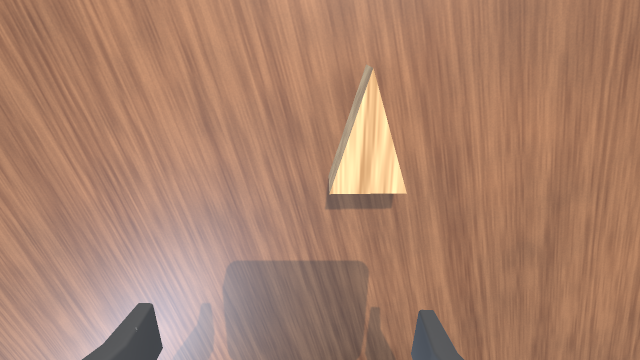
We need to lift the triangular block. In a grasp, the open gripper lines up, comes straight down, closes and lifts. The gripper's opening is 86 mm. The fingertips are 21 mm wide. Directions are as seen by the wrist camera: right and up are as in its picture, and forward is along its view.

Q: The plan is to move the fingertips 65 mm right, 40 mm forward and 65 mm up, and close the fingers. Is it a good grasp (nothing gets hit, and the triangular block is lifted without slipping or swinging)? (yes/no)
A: no
